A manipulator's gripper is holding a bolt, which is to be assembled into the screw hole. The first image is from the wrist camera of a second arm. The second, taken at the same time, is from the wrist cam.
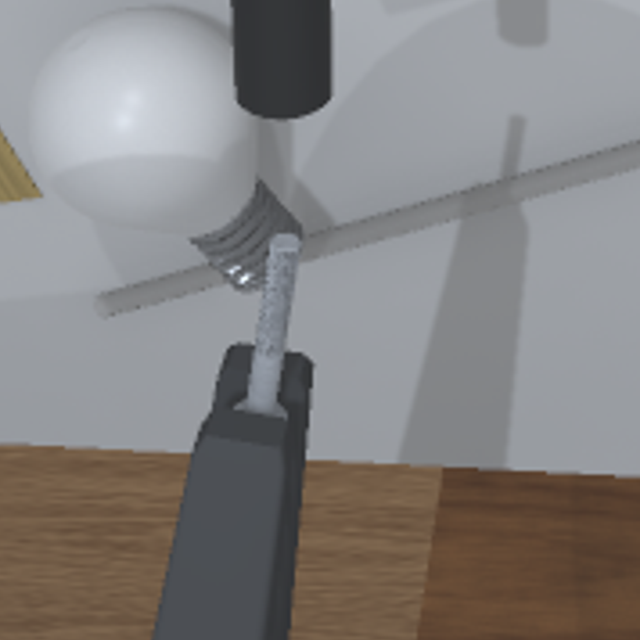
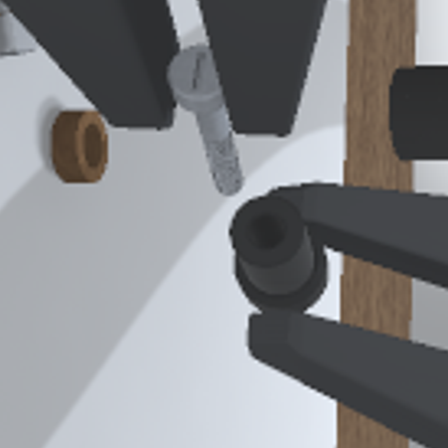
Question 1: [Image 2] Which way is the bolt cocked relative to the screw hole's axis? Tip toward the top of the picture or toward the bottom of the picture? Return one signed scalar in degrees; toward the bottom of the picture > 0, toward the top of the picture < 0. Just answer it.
8.8
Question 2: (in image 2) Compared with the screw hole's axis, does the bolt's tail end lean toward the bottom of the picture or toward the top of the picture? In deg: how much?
Up, 8.8°
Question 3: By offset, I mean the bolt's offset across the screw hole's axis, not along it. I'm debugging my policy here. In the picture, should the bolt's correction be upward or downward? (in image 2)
Downward
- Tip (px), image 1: (286, 241)
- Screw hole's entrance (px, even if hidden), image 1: (284, 96)
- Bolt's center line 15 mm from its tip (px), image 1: (267, 364)
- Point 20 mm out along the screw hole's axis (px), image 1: (290, 280)
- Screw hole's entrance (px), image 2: (266, 230)
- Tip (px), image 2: (229, 183)
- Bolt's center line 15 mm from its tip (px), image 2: (212, 119)
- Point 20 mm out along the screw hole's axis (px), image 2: (247, 184)
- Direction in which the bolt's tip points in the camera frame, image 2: [-0.07, 0.43, 0.90]
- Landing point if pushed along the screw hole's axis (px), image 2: (247, 223)
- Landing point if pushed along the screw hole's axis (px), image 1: (281, 84)
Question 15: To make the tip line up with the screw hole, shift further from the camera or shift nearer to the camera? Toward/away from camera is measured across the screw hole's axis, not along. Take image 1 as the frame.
Nearer
